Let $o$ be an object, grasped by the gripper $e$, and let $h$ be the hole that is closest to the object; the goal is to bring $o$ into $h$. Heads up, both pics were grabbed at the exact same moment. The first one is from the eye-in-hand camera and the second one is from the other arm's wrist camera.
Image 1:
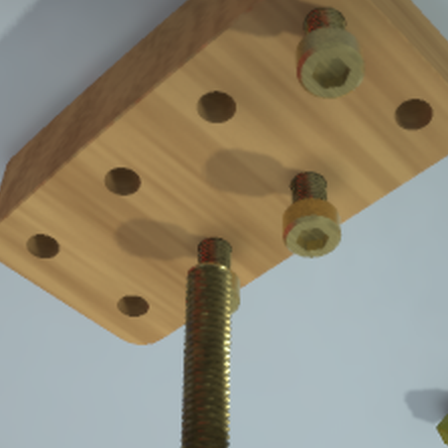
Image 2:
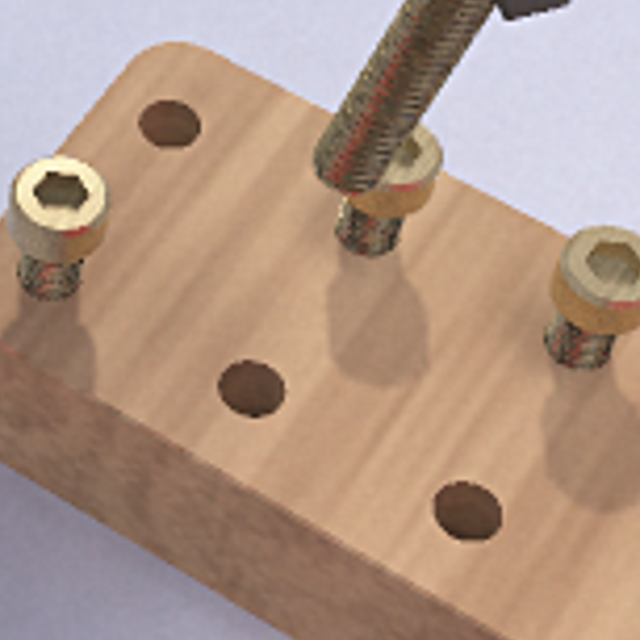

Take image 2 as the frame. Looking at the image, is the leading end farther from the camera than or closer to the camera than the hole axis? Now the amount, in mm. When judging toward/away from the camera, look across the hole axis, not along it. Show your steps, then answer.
Image 2: leading end at (343, 170), hole at (251, 388)
Image 1: leading end at (209, 273), hole at (216, 107)
Let g be the gap along the axis, d the offset away from image 2's camera, and s the offset to the right in image 2
s ≈ 3.2 mm
In image 2 it looks 25.5 mm out along the axis: 0.54 g + 0.84 d - 0.01 s = 25.5
In image 1 it looks 0.0 mm across the axis (right is positive): 0.89 d - 0.45 s = 0.0
Solving: g = 44.8 mm, d = 1.6 mm
=> 1.6 mm farther
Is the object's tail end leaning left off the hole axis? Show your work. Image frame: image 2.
Leading end at (343, 170)
20 mm back along its center line: (420, 49)
If it were straight, that would be at (377, 52)
The difference has a component of 40.3 px right
At about 10.05 px/mm, that's 40.3 / 10.05 = 4.0 mm
Its tail end leans asin(4.0 / 20) = 12° that way, so its leading end points left
=> no
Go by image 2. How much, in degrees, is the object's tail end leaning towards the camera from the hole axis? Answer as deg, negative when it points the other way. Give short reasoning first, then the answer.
Leading end at (343, 170)
20 mm back along its center line: (420, 49)
If it were straight, that would be at (377, 52)
The difference has a component of 16.9 px farther from the camera
At about 7.48 px/mm, that's 16.9 / 7.48 = 2.3 mm
Its tail end leans asin(2.3 / 20) = 7° that way, so its leading end points closer to the camera
=> -7
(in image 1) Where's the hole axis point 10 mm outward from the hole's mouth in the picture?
(215, 136)
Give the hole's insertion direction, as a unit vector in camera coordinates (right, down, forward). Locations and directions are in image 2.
[0.02, 0.56, 0.83]
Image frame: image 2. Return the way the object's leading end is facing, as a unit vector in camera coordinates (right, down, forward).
[-0.21, 0.58, 0.79]
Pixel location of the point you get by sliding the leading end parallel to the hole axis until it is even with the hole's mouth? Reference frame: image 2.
(280, 385)
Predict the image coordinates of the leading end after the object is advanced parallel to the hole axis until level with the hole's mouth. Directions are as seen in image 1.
(215, 121)
